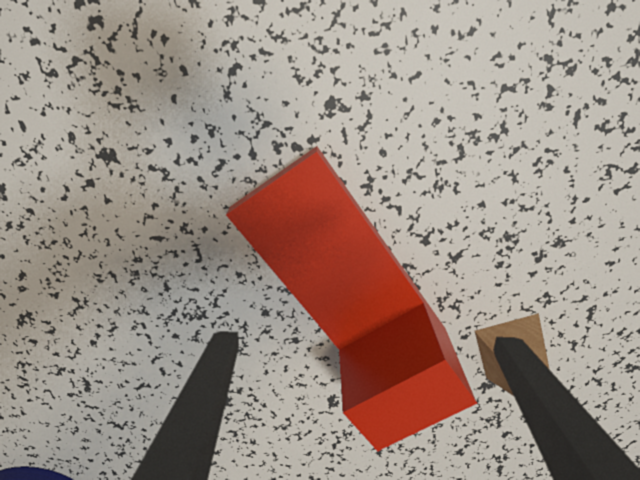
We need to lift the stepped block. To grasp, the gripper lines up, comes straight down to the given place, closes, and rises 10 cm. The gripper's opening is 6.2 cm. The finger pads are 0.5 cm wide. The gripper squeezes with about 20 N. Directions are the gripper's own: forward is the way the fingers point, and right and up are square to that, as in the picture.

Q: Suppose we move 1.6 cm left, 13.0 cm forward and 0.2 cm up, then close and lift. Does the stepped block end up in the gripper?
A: No.
